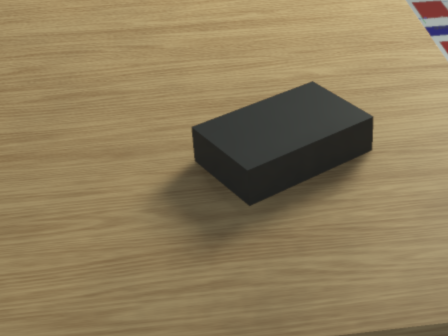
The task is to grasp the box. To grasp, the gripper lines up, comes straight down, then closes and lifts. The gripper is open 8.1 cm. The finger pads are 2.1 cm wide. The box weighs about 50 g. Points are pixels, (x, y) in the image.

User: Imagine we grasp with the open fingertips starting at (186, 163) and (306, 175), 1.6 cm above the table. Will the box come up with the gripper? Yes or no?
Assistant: No
